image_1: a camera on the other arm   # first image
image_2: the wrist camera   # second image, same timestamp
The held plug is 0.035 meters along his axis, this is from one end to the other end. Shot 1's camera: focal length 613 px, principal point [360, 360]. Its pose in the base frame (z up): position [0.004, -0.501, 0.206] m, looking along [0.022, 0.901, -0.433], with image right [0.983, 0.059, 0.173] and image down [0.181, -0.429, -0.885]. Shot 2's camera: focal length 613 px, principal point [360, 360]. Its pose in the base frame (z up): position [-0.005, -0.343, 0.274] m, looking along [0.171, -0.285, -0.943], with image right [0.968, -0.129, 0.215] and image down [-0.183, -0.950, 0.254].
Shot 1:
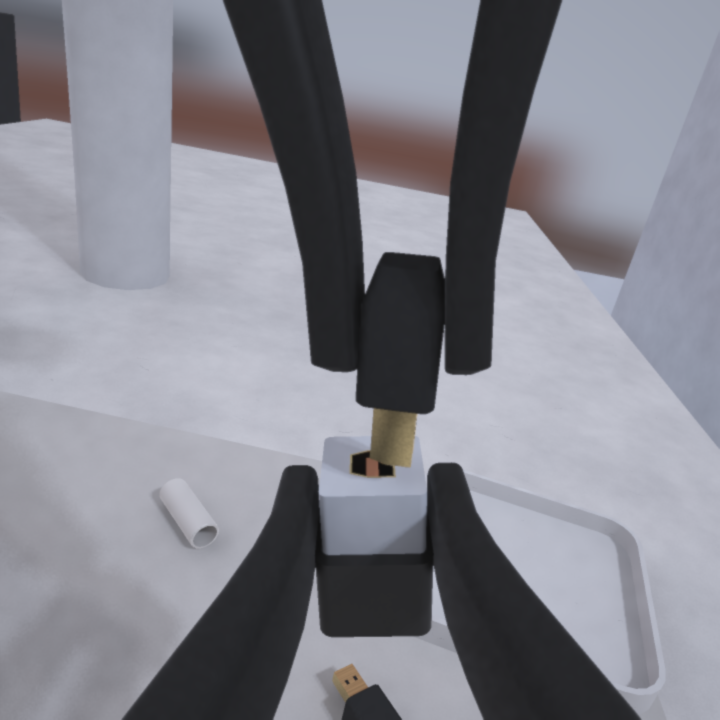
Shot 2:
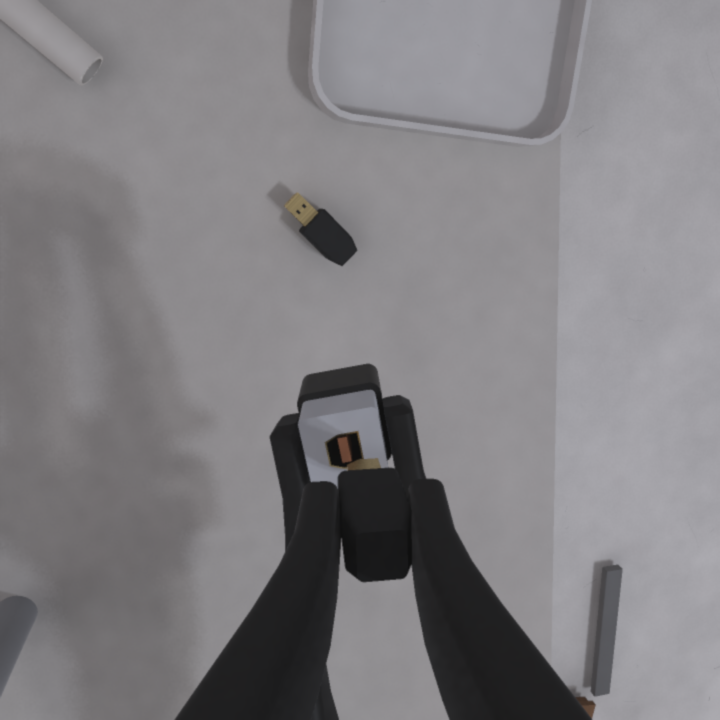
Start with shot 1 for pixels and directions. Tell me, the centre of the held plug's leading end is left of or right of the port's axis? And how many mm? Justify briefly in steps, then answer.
Leading end at [392, 453], port at [372, 463]
Gap along the axis ≈ 5.0 mm
Pushed straight in, it lands at [392, 477]
Its miss has a component of 19.7 px right
Scale that way ≈ 5.41 px/mm
Offset = 19.7 / 5.41 = 3.6 mm
Answer: 3.6 mm right
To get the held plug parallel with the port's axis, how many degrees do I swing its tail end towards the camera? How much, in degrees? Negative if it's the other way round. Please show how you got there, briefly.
If it were straight, the held plug would be seen about 57° from end-on
It's seen about 58° from end-on
Its tail end leans 58 - 57 = 1° farther from the camera, so its leading end points closer to the camera
Answer: 1
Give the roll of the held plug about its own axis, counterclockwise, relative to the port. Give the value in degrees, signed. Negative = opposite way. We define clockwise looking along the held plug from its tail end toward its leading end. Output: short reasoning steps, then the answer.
Across its leading end, its midline runs from [371, 451] to [412, 456]
Matched to the port, that would run from [371, 452] to [412, 454]
So it's rolled about 9° clockwise
Answer: -9
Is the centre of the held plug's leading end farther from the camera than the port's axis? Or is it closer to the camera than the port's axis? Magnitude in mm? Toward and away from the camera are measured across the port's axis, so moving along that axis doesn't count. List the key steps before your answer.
Shot 1: leading end at [392, 453], port at [372, 463]
Shot 2: leading end at [362, 474], port at [344, 451]
Let g be the gap along the axis, d the offset away from shot 1's camera, and s the offset to the right in shot 1
s ≈ 3.6 mm
In shot 1 it looks 1.7 mm out along the axis: 0.83 g + 0.56 d - 0.01 s = 1.7
In shot 2 it looks 5.3 mm out along the axis: 0.41 g - 0.9 d - 0.17 s = 5.3
Solving: g = 5.0 mm, d = -4.3 mm
Answer: 4.3 mm closer
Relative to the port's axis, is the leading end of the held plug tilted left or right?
Left
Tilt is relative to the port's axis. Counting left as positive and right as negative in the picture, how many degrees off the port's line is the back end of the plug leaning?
-5°
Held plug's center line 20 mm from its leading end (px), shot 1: [401, 350]
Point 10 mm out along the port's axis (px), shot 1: [371, 417]
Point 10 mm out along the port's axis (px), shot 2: [344, 469]
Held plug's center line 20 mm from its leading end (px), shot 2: [372, 515]
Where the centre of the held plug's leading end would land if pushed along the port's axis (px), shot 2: [362, 465]
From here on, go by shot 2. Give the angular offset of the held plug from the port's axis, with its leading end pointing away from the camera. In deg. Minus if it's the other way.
2
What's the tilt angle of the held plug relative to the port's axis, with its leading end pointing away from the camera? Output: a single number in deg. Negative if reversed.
2
